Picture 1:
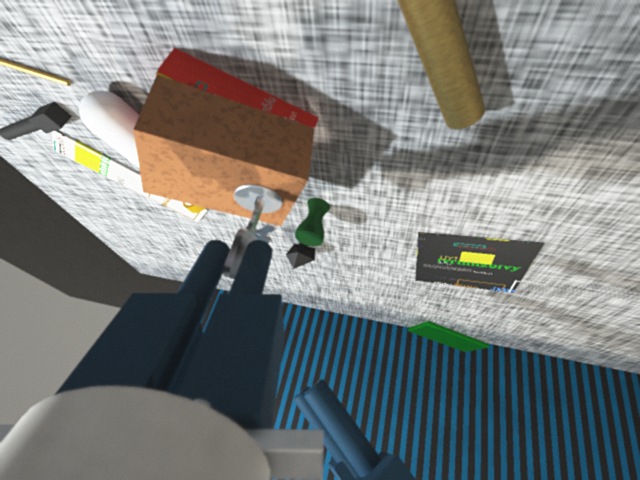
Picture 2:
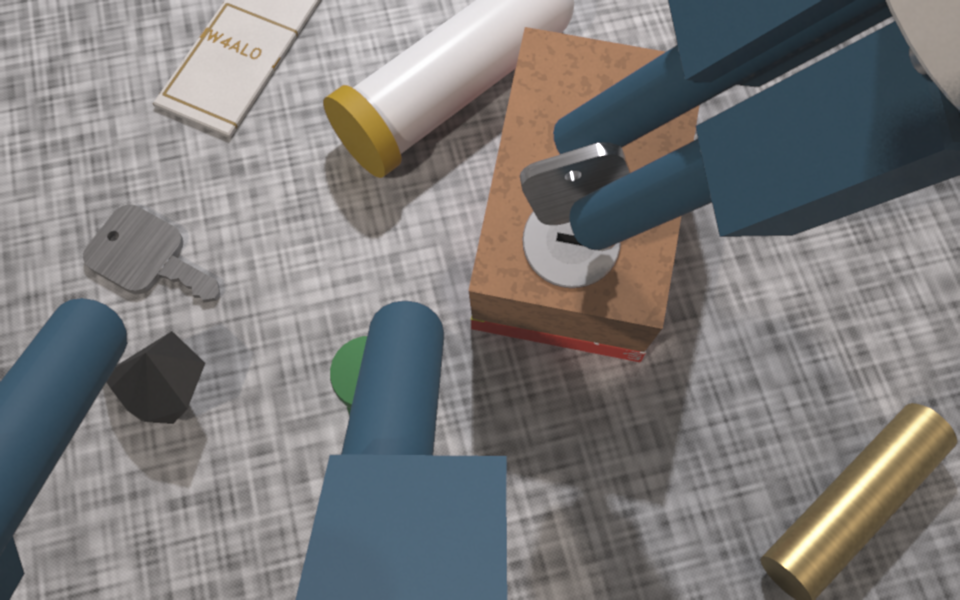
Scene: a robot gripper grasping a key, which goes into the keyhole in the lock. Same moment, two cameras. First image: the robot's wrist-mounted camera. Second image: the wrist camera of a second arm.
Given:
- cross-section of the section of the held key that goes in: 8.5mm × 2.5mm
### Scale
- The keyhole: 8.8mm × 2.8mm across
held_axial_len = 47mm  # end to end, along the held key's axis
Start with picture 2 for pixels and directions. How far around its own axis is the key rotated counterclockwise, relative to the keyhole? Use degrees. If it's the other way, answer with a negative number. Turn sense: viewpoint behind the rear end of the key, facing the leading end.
+21
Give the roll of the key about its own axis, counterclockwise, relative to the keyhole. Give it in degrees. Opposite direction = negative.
+21
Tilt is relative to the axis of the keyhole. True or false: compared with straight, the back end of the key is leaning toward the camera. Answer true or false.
false
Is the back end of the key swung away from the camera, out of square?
Yes
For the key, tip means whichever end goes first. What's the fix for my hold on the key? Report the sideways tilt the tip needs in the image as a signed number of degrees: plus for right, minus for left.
-19°
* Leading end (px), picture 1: [262, 196]
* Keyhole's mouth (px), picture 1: [258, 200]
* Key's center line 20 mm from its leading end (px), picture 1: [250, 230]
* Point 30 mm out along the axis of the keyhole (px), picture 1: [249, 247]
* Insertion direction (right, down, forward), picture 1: [0.08, -0.89, 0.45]
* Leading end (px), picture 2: [606, 246]
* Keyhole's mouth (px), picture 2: [571, 239]
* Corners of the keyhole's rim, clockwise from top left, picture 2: [557, 232], [587, 237], [586, 247], [555, 241]
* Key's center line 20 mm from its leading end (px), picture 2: [590, 212]
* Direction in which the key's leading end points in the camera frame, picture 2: [0.31, 0.40, 0.86]
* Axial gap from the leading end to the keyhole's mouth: 2.6 mm
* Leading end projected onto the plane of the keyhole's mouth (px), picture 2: [605, 249]
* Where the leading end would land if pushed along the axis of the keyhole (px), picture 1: [263, 192]
